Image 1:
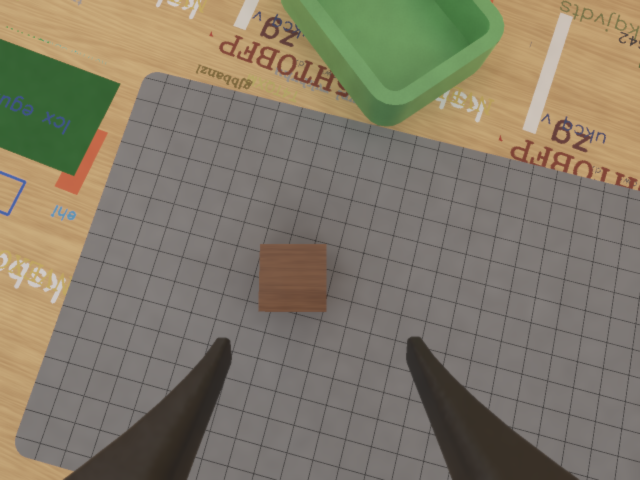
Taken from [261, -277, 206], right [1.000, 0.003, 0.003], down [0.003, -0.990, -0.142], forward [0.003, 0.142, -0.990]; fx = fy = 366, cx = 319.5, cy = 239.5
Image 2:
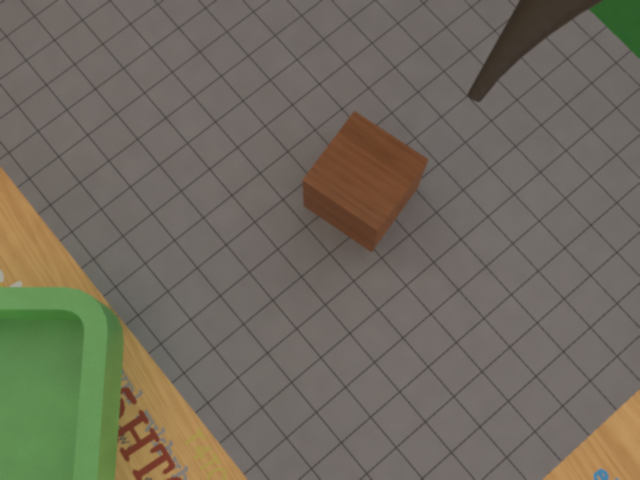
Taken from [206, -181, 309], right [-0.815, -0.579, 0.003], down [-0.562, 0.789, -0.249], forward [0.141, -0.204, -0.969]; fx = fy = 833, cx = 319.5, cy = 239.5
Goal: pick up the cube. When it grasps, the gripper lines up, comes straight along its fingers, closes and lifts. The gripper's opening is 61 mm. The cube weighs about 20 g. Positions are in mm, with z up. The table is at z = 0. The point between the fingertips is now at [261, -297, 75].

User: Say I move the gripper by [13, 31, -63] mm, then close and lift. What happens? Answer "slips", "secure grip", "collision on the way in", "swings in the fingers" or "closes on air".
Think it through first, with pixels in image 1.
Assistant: Open fingertips: [285, 271] and [400, 271]
Their height above the table: 11 mm
Way in: a finger hits the cube at [276, 299].
Answer: collision on the way in

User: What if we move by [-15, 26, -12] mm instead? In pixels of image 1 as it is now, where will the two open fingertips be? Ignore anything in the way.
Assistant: [201, 277] and [357, 276]

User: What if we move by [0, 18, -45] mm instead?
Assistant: [255, 295] and [382, 294]

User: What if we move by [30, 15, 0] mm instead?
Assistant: [318, 306] and [491, 305]

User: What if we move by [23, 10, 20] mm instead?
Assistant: [293, 326] and [497, 325]
